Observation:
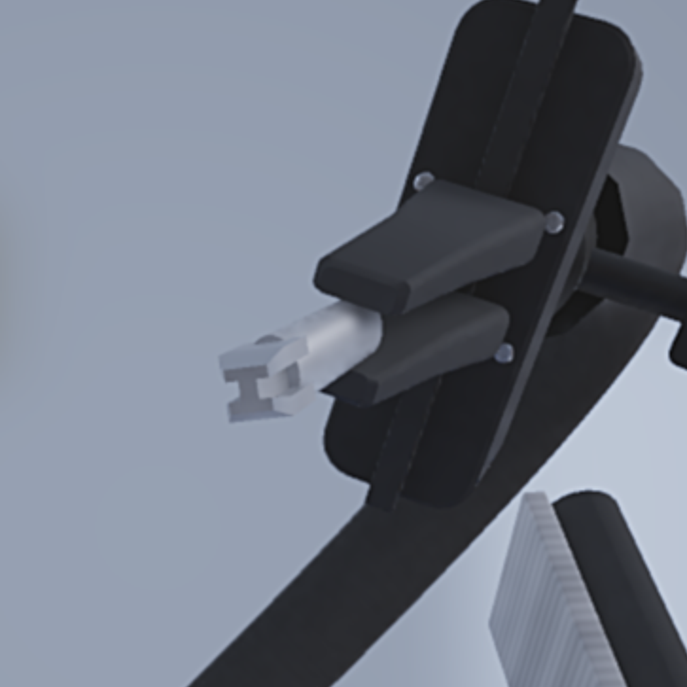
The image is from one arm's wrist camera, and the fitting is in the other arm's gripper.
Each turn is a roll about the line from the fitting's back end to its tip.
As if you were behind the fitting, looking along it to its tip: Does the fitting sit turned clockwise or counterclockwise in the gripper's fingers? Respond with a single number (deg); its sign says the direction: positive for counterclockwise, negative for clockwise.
-26
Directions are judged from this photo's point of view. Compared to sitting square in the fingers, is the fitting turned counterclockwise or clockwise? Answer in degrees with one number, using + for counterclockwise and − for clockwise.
26
